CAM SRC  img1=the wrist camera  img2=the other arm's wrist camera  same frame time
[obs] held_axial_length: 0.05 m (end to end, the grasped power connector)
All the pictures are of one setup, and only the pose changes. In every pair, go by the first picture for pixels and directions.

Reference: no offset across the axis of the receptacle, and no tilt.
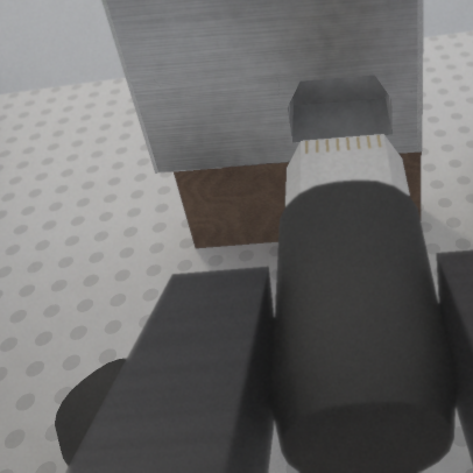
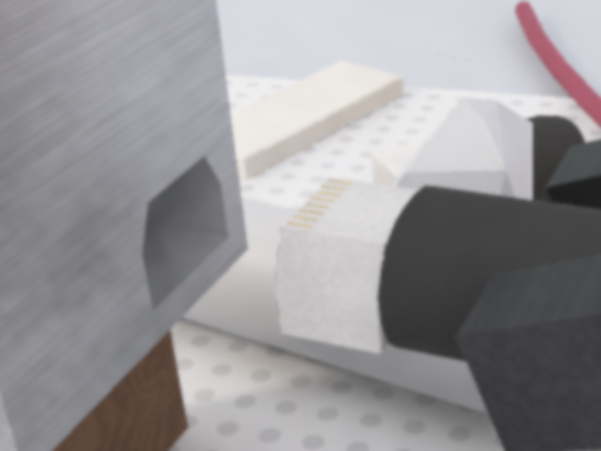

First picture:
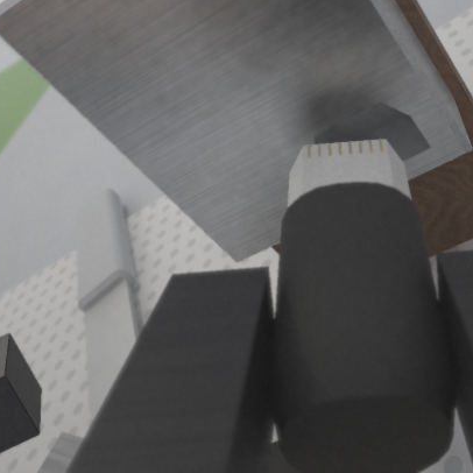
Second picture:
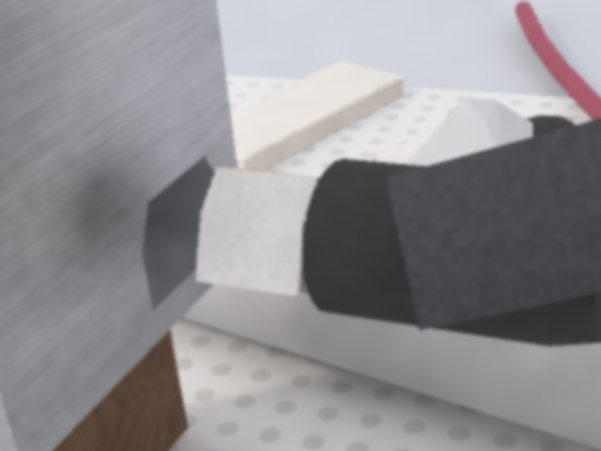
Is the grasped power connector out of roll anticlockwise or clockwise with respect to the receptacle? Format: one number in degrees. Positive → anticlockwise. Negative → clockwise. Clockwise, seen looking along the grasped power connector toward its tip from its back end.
-27

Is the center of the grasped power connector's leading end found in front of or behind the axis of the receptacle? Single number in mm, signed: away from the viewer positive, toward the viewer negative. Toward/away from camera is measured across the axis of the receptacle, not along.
-2

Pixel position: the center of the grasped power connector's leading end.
[347, 173]

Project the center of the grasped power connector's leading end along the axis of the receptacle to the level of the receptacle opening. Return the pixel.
[344, 139]

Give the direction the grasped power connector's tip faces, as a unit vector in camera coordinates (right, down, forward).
[-0.03, -0.53, 0.85]

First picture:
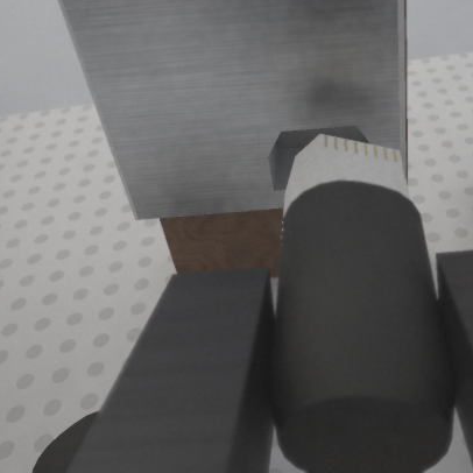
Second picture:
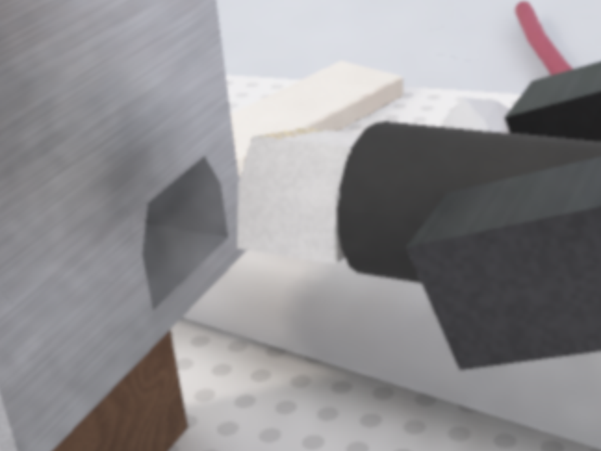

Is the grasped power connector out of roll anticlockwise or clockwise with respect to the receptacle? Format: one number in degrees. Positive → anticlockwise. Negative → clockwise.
-19

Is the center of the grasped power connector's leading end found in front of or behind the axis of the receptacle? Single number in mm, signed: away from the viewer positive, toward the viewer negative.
-6

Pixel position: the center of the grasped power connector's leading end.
[349, 172]

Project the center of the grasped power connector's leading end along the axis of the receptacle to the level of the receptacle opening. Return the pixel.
[345, 133]

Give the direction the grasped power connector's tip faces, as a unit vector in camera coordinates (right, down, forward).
[-0.02, -0.54, 0.84]

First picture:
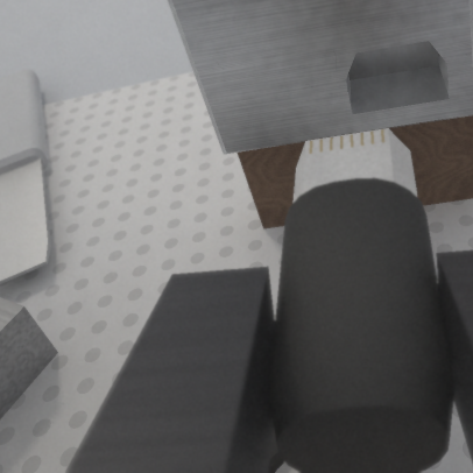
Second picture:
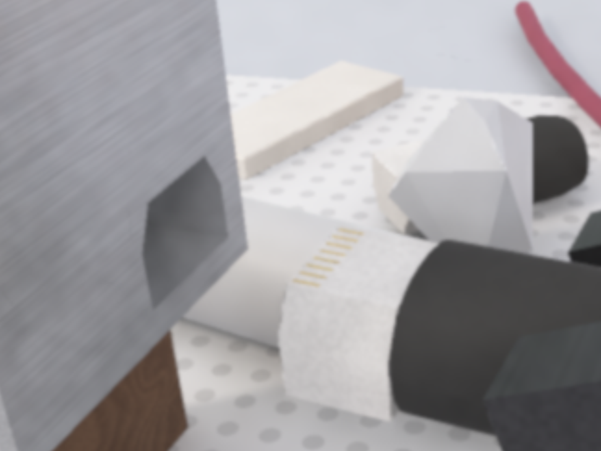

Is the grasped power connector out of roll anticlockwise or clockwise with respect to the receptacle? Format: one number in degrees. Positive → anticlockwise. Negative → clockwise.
1

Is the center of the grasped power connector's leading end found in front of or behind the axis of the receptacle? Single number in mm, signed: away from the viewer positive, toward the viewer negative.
1

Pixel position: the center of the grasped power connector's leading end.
[353, 164]

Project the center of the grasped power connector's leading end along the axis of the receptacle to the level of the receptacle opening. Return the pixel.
[348, 89]

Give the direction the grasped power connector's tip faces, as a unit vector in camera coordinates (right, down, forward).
[0.00, -0.59, 0.81]

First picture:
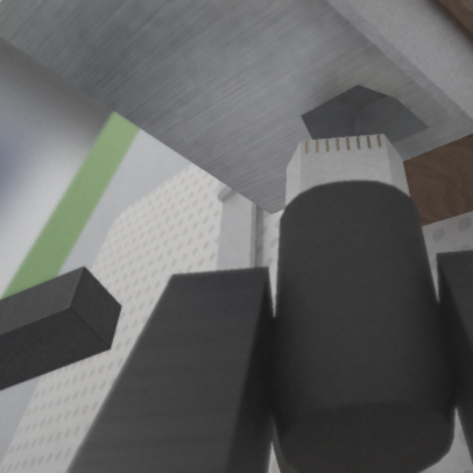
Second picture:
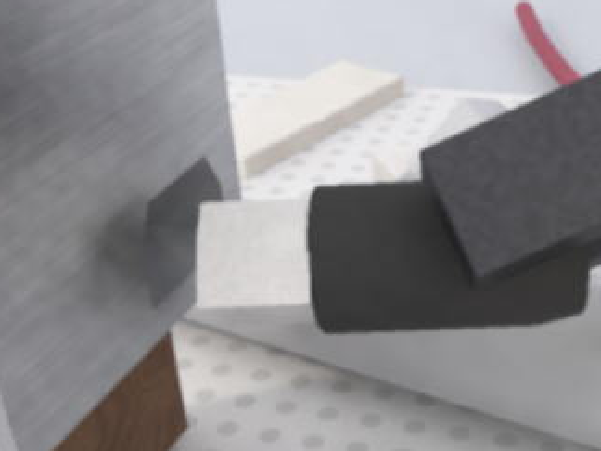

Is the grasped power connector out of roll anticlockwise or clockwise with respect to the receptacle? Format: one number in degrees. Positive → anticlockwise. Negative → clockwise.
-40

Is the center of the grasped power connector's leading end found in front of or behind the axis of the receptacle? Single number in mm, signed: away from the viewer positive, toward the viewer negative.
5

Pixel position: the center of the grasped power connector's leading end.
[344, 168]

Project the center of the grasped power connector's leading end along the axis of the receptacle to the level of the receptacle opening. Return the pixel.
[351, 140]

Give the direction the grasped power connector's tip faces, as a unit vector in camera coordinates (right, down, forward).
[-0.04, -0.56, 0.82]

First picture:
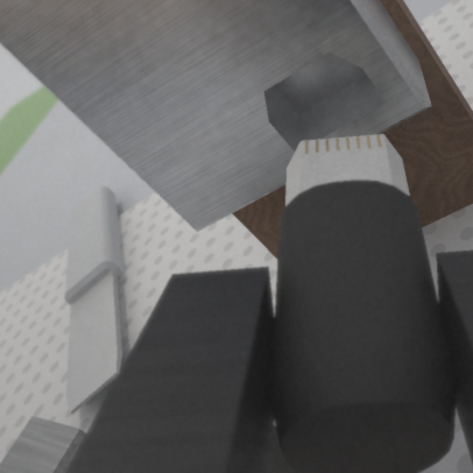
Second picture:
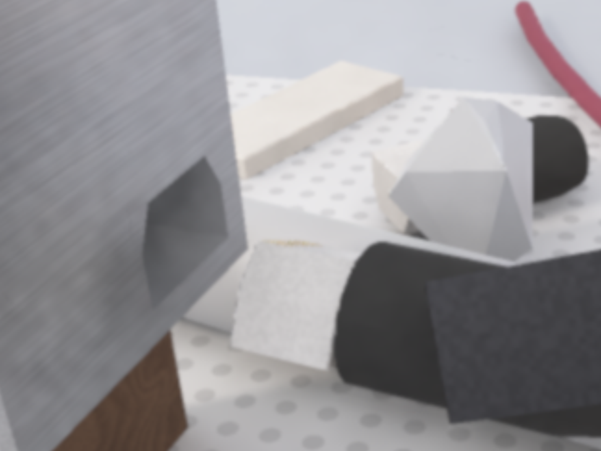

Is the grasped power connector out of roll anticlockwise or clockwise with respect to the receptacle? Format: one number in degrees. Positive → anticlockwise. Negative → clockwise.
-29

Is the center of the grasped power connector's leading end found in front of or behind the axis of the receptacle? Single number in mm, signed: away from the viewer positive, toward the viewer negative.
7

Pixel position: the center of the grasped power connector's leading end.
[344, 168]

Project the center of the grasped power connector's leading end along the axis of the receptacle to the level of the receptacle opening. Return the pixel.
[343, 130]

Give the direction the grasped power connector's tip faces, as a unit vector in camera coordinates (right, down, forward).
[-0.04, -0.56, 0.82]
